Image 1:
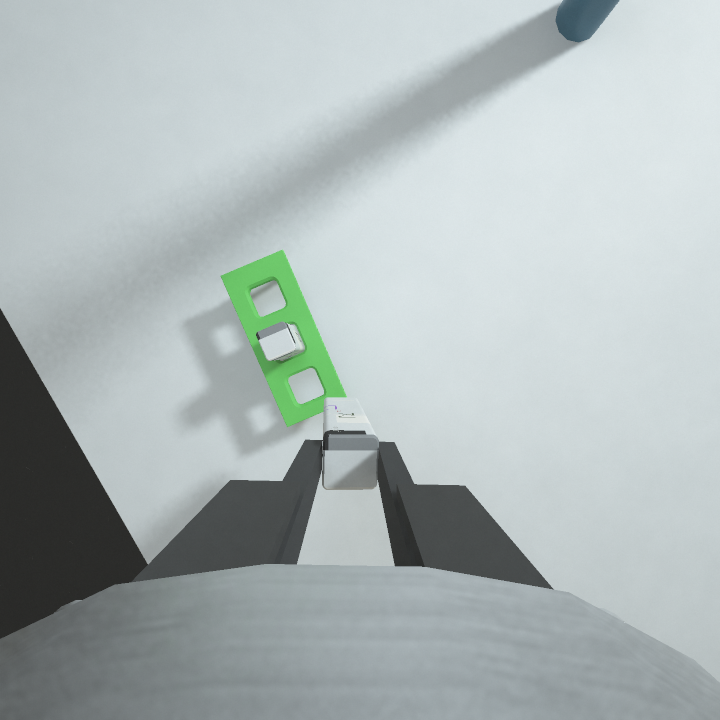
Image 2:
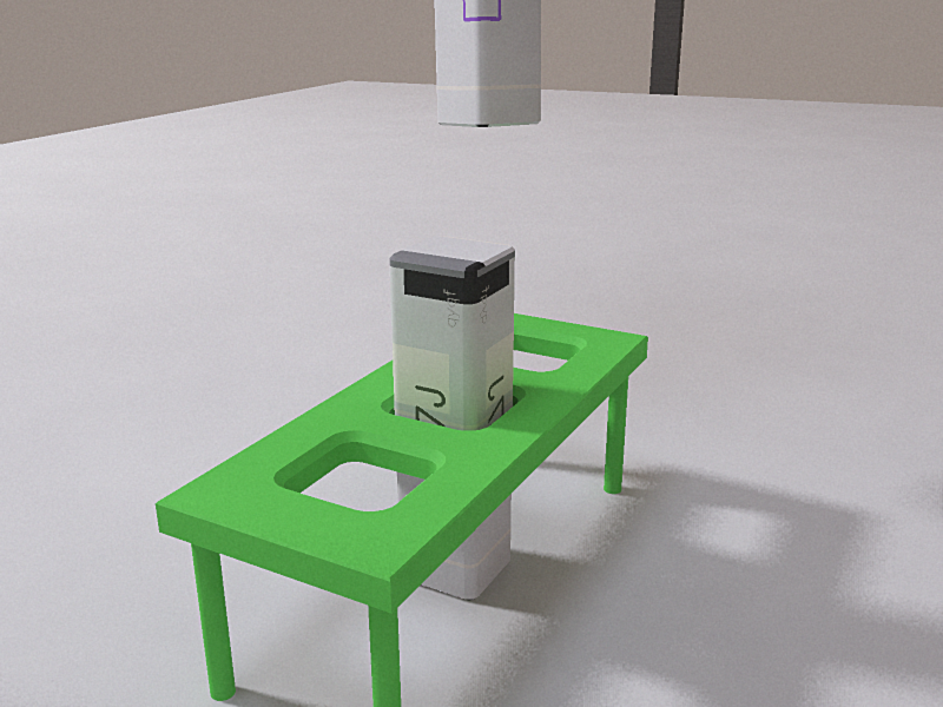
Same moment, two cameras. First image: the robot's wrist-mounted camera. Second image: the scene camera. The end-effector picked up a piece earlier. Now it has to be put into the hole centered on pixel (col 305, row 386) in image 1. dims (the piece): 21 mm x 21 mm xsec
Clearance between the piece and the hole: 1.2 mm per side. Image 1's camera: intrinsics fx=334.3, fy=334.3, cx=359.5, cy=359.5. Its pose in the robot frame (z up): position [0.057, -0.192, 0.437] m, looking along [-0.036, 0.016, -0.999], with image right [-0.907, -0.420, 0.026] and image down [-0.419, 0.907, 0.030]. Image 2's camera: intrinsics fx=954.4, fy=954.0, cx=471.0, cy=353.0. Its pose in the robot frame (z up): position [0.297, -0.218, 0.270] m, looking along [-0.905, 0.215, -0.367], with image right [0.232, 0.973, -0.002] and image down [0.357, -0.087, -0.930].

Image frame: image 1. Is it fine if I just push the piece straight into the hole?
No. Swing the piece's back end 4° to the left and 2° toward the top of the picture, pivoting on its leading end. Twist it 25° anticlockwise, as seen from its back end. Shift the piece 29 mm to the left and 11 mm toward the top of the picture. Then push it straight in.
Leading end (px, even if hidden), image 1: [340, 414]
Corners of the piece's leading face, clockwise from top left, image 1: [325, 398], [357, 398], [356, 430], [324, 429]
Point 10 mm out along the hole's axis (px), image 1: [303, 388]
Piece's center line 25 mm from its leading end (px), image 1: [342, 425]
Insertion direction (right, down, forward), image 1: [-0.03, -0.03, 1.00]
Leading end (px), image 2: [489, 124]
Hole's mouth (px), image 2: [524, 347]
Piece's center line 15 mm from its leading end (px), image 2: [488, 65]
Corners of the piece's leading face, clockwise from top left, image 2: [437, 124], [495, 121], [540, 123], [481, 127]
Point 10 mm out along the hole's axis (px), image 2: [525, 310]
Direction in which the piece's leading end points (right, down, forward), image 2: [0.02, 0.96, 0.29]
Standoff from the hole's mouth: 52 mm
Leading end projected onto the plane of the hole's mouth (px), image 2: [488, 310]
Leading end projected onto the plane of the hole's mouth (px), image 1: [342, 401]
